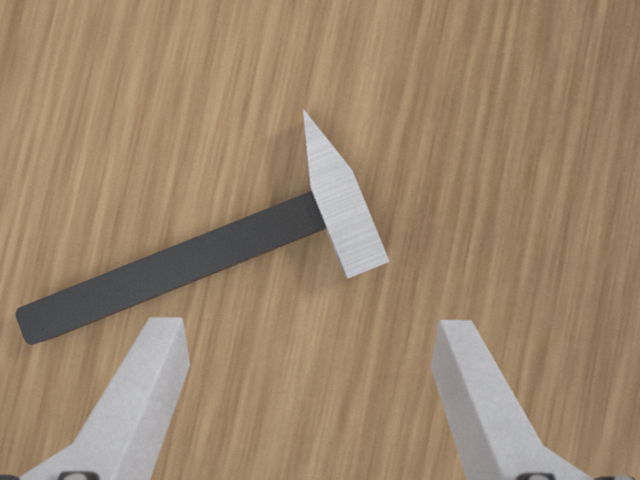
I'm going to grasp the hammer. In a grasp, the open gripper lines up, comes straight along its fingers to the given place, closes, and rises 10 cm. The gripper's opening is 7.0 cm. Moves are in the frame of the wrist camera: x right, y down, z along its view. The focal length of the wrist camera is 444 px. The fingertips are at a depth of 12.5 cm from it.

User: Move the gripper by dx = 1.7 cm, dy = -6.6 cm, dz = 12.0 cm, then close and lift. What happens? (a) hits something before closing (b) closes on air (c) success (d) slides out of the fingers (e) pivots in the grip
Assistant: c
